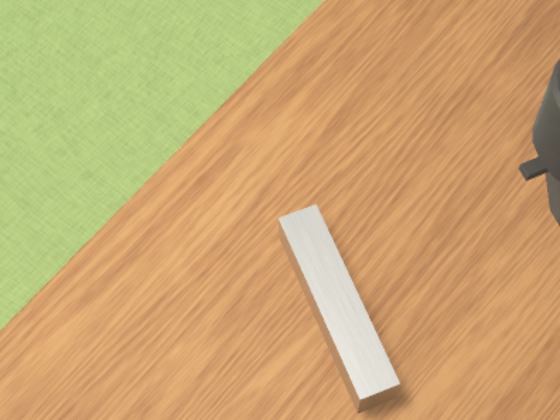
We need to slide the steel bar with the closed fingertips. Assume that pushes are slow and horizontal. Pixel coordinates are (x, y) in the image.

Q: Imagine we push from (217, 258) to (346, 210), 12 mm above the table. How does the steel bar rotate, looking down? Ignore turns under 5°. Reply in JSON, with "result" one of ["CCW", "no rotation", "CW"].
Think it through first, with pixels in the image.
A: In the image, it goes mostly right.
The center of mass is at (336, 307).
The push's line passes above the center of mass.
Pushing right, above the center of mass, turns it clockwise.
Answer: {"result": "CW"}
